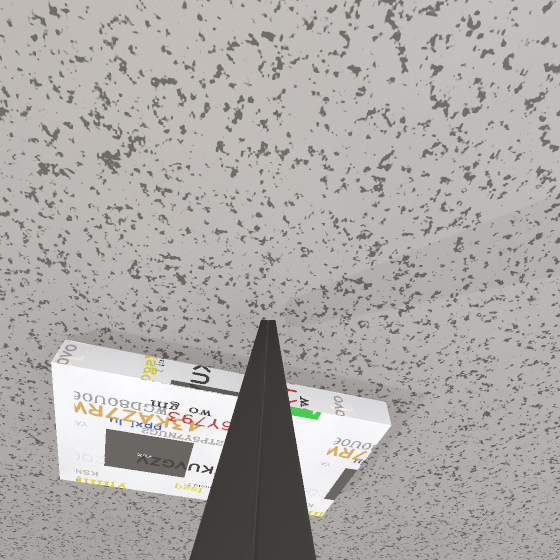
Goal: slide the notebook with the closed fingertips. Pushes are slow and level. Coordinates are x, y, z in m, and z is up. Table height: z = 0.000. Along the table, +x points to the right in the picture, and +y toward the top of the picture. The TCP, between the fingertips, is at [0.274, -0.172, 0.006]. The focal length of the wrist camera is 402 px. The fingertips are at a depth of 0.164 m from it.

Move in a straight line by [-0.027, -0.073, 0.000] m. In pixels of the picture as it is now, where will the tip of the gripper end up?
[219, 433]

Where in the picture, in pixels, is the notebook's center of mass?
[214, 442]

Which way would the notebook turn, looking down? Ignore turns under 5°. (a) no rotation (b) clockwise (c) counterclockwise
a
